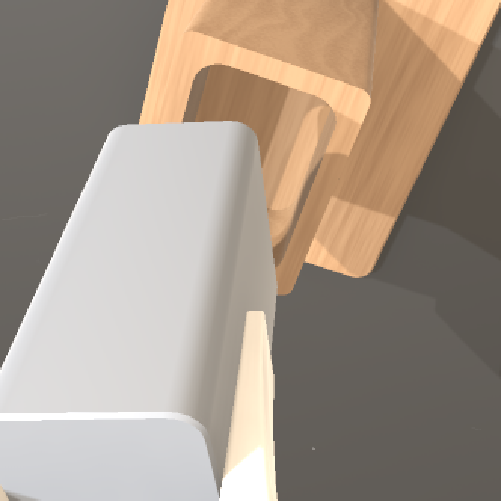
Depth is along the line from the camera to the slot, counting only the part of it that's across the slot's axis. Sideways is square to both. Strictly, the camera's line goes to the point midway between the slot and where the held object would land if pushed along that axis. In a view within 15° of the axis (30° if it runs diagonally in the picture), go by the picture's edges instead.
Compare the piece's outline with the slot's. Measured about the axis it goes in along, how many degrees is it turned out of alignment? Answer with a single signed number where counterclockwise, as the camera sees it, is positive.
+22 degrees

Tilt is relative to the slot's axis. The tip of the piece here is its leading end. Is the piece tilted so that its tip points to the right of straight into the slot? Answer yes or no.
no

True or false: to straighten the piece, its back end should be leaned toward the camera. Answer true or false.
true

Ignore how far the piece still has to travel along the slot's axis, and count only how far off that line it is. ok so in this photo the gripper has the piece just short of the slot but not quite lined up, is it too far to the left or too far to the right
too far to the left

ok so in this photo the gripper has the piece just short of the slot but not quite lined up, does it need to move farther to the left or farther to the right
farther to the right
